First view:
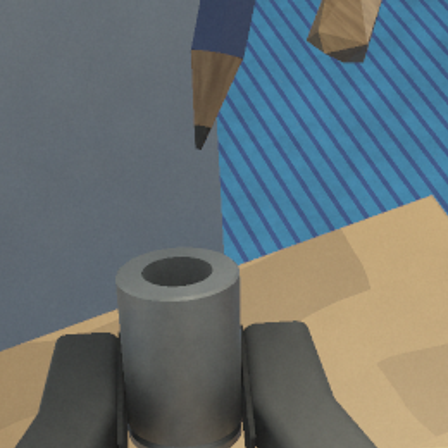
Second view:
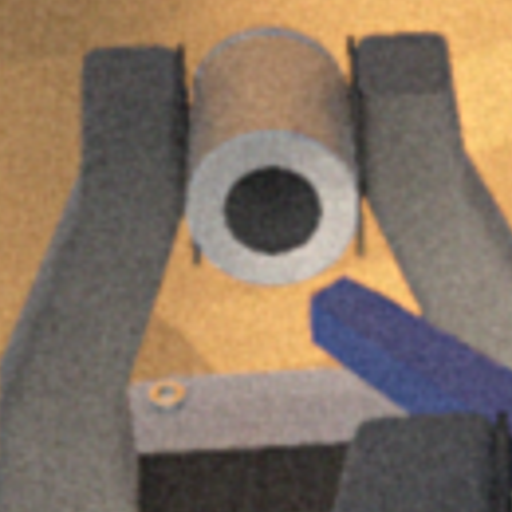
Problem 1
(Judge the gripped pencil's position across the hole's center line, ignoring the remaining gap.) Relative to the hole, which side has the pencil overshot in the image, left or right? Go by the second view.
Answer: Right
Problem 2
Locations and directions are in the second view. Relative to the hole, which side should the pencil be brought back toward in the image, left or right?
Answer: Left
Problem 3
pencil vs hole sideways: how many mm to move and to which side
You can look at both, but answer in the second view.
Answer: 3.6 mm, left
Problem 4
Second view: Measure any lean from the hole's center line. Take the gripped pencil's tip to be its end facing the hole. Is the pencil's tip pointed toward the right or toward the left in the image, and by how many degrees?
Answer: Toward the left, 14°
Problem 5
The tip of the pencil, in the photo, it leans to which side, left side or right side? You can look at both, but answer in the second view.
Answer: left
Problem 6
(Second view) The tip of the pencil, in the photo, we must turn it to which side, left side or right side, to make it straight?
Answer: right
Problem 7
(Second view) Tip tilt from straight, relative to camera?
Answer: 19° away from the camera.
